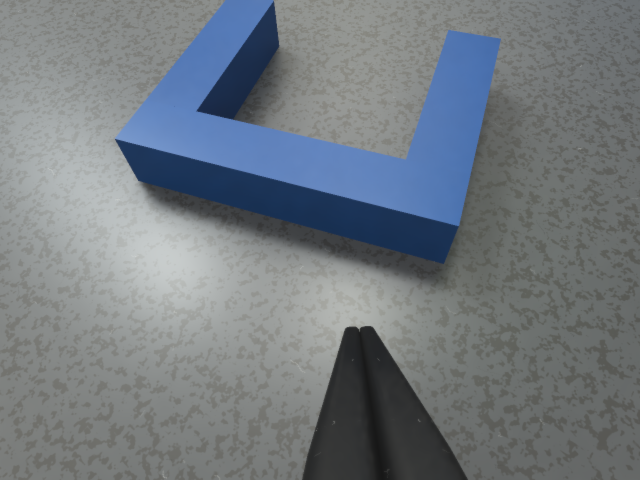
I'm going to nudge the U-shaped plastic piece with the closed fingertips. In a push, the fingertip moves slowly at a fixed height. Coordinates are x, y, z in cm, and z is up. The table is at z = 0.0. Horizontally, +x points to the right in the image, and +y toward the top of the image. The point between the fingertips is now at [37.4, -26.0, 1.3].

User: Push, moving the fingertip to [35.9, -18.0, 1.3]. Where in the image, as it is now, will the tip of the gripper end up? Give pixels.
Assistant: [316, 164]

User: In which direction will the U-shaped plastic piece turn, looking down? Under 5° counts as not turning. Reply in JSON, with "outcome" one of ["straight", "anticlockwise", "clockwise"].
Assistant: {"outcome": "straight"}
